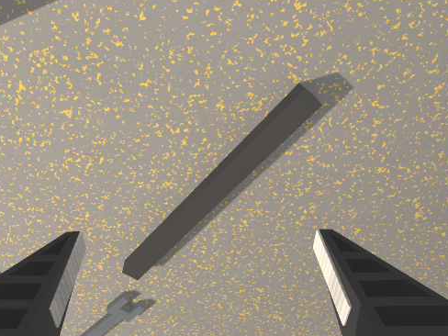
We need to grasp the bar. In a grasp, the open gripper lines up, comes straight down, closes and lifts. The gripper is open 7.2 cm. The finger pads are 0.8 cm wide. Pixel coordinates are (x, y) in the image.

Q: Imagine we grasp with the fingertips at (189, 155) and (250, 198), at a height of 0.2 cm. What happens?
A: It's held firmly, and lifts cleanly.
